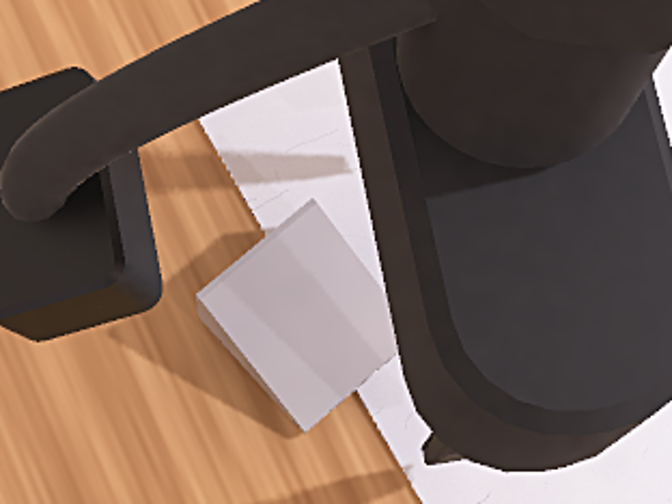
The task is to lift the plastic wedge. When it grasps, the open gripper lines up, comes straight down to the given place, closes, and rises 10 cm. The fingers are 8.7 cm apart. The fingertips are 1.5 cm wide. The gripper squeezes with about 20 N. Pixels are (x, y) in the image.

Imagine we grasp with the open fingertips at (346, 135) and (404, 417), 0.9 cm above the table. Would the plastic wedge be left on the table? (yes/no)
yes
